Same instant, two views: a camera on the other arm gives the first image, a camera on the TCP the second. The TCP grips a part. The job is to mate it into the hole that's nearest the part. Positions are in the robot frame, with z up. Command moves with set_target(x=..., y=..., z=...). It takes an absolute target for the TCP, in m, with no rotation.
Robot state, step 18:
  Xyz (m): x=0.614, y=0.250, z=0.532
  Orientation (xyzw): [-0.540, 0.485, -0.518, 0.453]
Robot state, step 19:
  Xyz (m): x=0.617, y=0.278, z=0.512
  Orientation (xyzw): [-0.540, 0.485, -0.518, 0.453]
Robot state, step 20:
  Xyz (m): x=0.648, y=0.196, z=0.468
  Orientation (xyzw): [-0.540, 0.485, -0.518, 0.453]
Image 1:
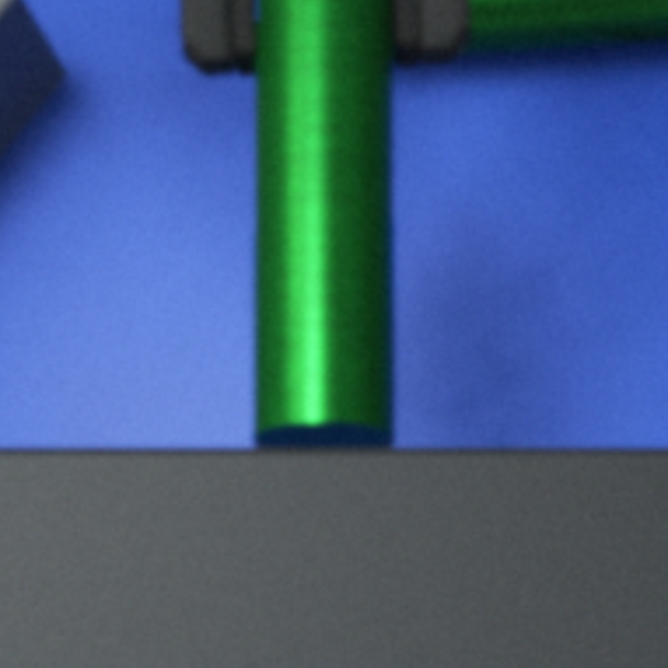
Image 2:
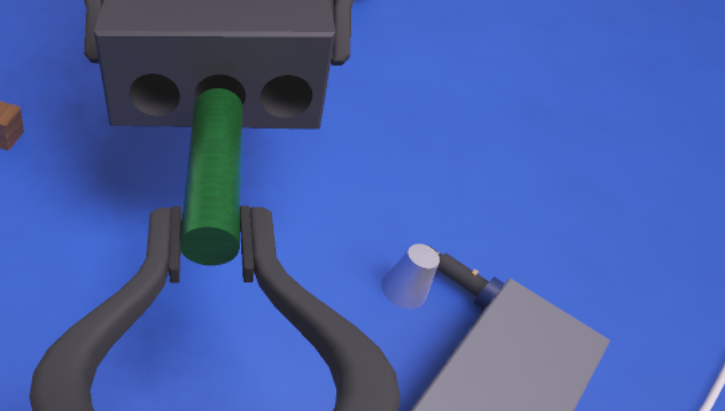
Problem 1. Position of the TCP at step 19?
x=0.617, y=0.278, z=0.512

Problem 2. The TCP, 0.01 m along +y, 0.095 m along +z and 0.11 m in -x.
set_target(x=0.538, y=0.206, z=0.563)
